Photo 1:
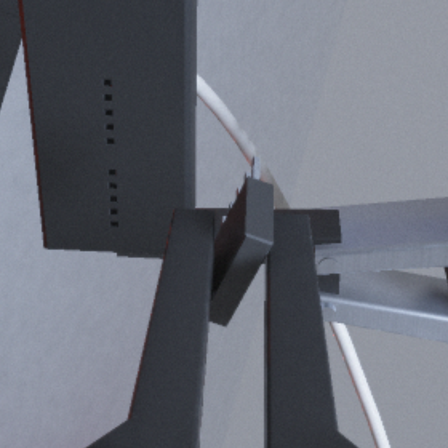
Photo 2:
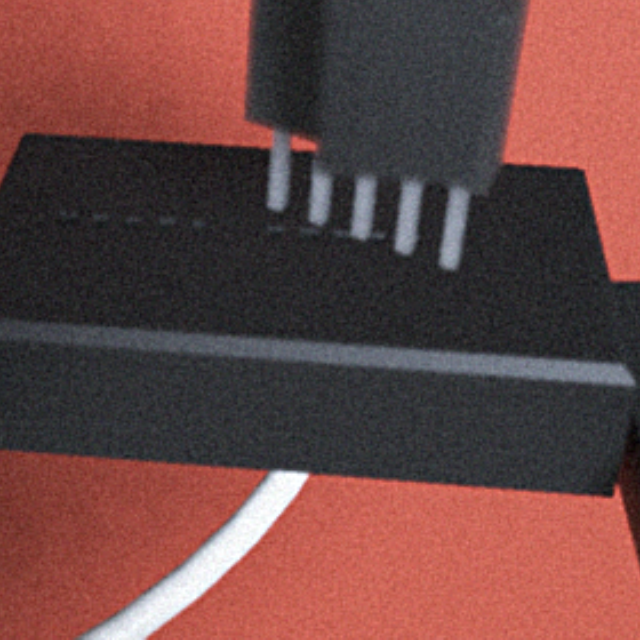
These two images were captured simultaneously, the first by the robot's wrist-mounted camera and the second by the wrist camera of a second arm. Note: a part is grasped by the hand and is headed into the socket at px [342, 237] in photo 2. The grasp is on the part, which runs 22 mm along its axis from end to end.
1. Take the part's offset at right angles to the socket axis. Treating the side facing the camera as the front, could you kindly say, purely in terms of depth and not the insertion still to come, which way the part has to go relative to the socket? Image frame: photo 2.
Toward the back
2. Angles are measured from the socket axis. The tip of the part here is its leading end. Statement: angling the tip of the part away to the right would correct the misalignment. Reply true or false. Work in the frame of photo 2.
true
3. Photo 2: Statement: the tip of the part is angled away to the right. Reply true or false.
false
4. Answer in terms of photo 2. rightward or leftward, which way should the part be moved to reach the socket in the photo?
leftward
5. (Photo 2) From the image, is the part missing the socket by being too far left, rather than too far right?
No
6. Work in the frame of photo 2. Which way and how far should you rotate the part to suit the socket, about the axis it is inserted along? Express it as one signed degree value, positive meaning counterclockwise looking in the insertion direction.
+21°
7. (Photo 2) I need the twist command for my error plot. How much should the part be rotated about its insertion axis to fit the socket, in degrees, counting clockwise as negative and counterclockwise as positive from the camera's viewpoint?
21°
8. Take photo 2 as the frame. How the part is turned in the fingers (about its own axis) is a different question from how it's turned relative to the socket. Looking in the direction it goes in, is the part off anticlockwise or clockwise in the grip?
clockwise
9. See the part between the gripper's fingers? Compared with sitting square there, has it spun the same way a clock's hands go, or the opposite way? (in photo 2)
It has spun the same way as a clock's hands, by 21°.
